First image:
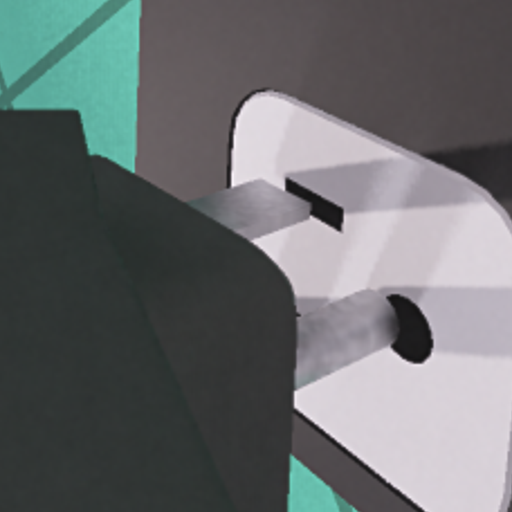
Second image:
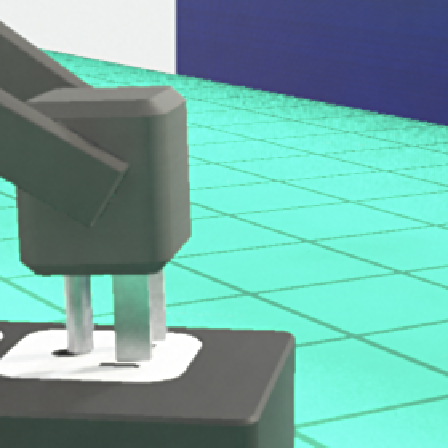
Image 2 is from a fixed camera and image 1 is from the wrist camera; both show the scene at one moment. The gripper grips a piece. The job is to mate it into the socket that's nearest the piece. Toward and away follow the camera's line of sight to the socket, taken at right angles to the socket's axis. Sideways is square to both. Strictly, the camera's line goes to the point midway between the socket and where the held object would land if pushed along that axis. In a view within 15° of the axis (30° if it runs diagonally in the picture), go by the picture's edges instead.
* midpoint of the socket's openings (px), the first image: [351, 294]
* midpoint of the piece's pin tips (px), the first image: [326, 284]
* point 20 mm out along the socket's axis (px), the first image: [172, 362]
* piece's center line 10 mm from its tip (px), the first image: [246, 318]
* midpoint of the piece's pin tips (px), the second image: [113, 351]
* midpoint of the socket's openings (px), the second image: [99, 353]
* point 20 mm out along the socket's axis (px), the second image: [99, 242]
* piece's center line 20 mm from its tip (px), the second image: [108, 239]
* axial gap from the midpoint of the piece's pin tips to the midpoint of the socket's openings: 1 mm
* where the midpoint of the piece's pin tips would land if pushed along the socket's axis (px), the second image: [113, 354]
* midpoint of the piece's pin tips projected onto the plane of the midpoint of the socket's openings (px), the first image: [330, 282]
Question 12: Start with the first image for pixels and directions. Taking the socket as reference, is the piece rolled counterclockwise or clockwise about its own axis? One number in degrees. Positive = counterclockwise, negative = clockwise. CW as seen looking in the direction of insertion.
1
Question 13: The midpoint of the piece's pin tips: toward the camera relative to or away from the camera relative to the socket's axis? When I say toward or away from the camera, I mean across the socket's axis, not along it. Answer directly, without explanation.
away
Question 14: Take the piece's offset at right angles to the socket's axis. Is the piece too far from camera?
Yes
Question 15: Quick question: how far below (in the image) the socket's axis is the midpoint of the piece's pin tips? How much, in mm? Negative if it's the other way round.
-2
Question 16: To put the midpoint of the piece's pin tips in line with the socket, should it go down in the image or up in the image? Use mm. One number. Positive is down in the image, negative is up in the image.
2
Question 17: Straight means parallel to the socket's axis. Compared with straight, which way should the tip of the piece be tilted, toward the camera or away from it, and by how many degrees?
Toward the camera, 2°
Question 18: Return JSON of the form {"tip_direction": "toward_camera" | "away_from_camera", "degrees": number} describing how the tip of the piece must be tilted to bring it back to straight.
{"tip_direction": "toward_camera", "degrees": 2}
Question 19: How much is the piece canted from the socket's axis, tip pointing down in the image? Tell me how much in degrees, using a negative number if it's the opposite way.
-2
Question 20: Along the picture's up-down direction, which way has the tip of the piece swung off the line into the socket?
Upward
